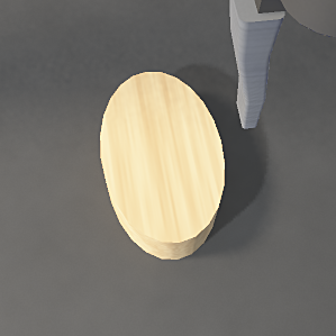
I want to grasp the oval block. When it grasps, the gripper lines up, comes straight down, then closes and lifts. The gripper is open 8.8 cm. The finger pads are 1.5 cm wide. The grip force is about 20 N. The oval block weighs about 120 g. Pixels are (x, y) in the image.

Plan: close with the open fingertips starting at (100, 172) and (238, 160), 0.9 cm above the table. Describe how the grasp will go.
It's held firmly, and lifts cleanly.
